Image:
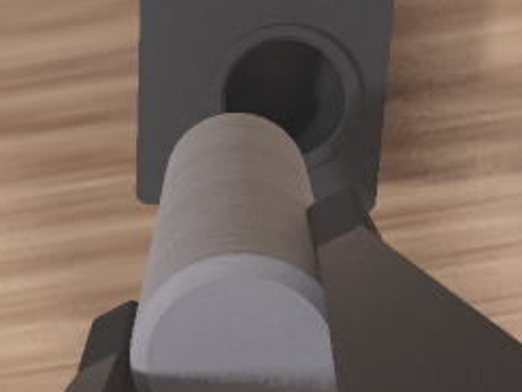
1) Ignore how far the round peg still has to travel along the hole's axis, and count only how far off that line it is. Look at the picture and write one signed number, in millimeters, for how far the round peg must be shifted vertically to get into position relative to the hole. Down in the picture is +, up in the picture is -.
-6.3 mm
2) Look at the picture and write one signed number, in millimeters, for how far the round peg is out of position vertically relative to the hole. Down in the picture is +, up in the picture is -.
+6.3 mm
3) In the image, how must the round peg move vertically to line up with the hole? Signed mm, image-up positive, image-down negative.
+6.3 mm
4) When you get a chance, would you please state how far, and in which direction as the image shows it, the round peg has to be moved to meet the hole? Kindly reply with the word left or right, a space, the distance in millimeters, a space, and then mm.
right 11.5 mm
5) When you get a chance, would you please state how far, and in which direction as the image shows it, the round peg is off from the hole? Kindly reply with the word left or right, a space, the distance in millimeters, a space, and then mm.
left 11.5 mm
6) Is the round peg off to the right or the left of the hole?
It's off to the left.
